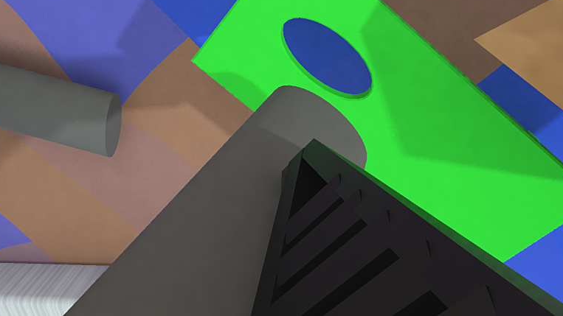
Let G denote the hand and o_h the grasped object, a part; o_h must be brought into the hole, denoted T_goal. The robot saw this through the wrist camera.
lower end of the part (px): (319, 128)
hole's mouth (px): (326, 60)
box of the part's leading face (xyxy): [272, 85, 366, 170]
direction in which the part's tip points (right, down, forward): [0.25, -0.33, 0.91]
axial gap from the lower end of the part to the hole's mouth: 13.3 mm
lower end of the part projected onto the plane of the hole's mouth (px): (327, 96)
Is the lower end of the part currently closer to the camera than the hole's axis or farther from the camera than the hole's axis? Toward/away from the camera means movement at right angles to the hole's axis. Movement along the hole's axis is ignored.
farther
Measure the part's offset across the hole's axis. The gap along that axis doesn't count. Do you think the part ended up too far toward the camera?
No
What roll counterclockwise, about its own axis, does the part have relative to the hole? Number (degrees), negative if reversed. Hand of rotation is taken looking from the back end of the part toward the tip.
1.2
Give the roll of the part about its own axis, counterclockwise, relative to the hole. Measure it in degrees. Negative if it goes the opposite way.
1.2
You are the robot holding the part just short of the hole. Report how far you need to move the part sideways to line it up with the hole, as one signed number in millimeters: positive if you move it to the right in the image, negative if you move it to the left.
-1.9 mm
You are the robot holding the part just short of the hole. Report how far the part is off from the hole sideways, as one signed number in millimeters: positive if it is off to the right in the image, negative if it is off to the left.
+1.9 mm
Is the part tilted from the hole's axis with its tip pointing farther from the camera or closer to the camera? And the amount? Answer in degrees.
farther, 4.5 degrees
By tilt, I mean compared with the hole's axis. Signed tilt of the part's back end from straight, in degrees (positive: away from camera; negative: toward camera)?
-4.5°
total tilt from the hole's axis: 7.0 degrees
